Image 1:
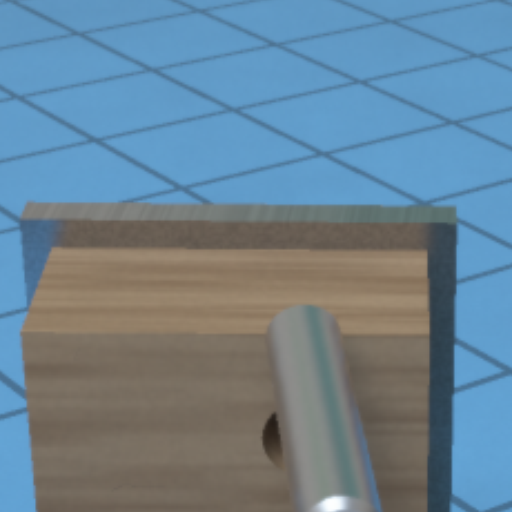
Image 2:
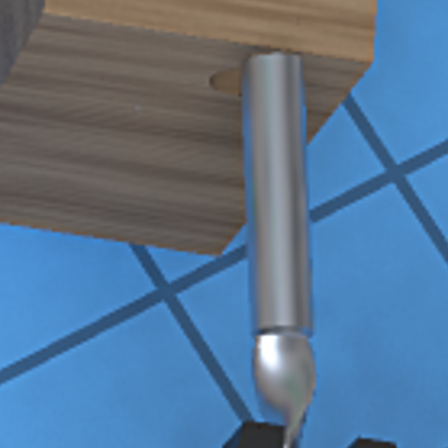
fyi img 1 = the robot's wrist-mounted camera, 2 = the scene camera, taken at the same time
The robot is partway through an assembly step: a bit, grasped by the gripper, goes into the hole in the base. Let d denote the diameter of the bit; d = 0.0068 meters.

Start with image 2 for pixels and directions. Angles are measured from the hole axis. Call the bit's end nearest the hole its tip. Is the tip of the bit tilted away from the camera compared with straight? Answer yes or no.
no

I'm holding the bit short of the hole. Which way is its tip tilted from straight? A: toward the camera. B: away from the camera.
A

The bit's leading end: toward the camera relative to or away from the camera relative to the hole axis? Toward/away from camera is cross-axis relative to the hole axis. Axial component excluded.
Toward
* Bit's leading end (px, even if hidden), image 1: (302, 334)
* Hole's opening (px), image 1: (303, 439)
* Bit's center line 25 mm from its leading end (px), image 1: (332, 488)
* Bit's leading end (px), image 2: (271, 57)
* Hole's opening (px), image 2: (243, 83)
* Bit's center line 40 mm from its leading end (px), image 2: (285, 410)
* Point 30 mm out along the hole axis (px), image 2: (223, 331)
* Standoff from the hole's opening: 1 mm
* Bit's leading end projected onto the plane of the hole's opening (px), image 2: (272, 45)
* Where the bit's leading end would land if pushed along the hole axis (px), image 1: (303, 328)

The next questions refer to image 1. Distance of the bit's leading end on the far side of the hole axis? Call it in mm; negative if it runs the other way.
-11

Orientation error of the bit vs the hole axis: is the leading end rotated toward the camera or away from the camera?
Toward

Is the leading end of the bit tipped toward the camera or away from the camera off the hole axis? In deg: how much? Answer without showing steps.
Toward, 3.6 degrees
